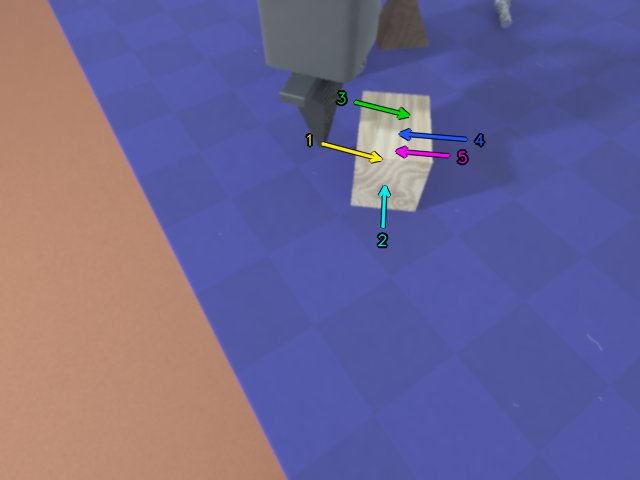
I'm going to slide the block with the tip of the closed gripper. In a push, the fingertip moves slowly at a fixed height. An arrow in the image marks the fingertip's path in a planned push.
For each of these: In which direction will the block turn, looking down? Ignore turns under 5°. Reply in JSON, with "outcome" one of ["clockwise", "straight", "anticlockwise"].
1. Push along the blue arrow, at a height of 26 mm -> {"outcome": "anticlockwise"}
